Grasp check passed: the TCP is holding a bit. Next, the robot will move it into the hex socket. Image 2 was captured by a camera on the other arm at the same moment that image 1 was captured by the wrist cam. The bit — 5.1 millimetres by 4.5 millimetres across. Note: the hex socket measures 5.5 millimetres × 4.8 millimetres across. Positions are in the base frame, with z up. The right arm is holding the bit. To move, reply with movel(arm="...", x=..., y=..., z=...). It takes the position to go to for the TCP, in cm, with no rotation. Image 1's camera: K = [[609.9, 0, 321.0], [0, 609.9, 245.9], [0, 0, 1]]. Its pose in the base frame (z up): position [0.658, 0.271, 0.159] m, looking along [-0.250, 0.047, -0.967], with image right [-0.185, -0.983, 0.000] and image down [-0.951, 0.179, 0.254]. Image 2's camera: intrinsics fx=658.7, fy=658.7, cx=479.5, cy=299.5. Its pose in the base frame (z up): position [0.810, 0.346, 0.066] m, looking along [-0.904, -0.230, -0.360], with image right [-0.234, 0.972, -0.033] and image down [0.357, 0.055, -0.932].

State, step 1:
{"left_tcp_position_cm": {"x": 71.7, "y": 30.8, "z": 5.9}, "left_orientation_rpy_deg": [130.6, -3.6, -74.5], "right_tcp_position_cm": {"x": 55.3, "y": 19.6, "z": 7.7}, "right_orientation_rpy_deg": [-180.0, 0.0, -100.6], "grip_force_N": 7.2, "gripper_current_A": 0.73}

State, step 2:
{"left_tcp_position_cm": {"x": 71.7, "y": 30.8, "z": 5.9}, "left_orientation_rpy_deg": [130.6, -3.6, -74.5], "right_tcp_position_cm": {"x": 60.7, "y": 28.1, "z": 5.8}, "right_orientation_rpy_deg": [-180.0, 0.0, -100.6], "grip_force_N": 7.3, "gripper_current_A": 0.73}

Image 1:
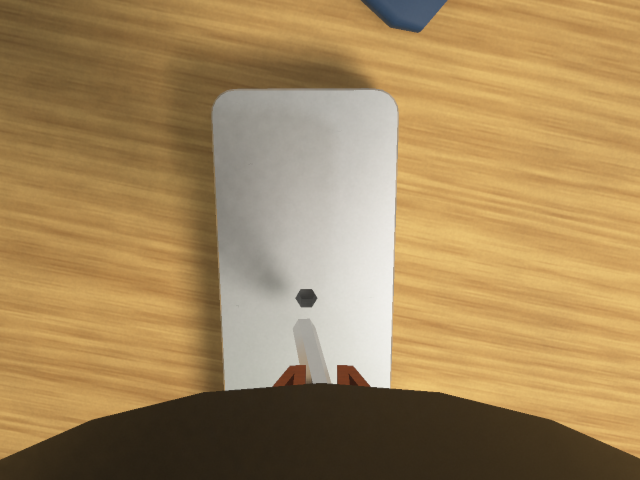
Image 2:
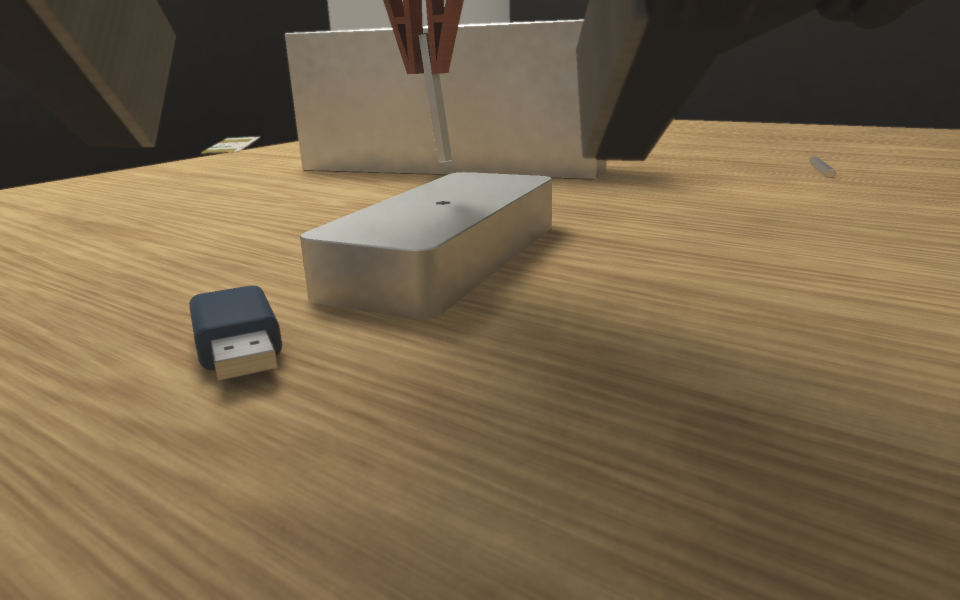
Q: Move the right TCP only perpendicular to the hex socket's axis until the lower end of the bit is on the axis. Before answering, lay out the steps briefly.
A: Now at {"x": 60.7, "y": 28.1, "z": 5.8}
Move by {"x": 0.2, "y": -0.1, "z": 0.0}
x: 60.7 + 0.2 = 60.9
y: 28.1 - 0.1 = 28.0
z: 5.8 + 0.0 = 5.8
Answer: movel(arm="right", x=60.9, y=28.0, z=5.8)
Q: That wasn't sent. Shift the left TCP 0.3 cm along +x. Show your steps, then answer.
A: Now at {"x": 71.7, "y": 30.8, "z": 5.9}
Move by {"x": 0.3, "y": 0.0, "z": 0.0}
x: 71.7 + 0.3 = 72.0
y: 30.8 + 0.0 = 30.8
z: 5.9 + 0.0 = 5.9
Answer: movel(arm="left", x=72.0, y=30.8, z=5.9)
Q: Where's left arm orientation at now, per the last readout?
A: [130.6, -3.6, -74.5]
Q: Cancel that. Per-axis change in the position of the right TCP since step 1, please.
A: {"x": 5.4, "y": 8.5, "z": -1.9}
